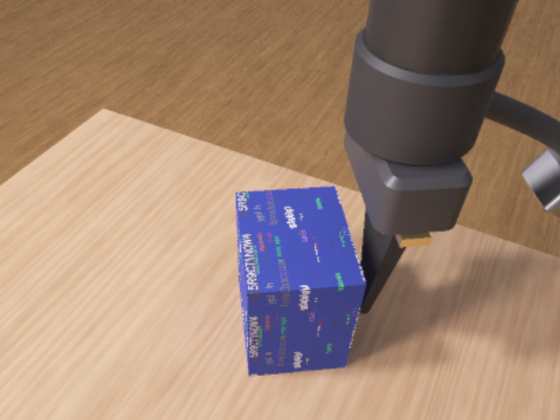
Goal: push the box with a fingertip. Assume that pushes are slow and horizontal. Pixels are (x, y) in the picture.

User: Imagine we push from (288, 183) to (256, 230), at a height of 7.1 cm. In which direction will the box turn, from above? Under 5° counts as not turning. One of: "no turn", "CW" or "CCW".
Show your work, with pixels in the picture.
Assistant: In the picture, it goes mostly down.
The center of mass is at (291, 281). Projected to the push's height, it's at (293, 260).
The push's line passes left of the center of mass.
Pushing down, left of the center of mass, turns it counterclockwise.
Answer: CCW
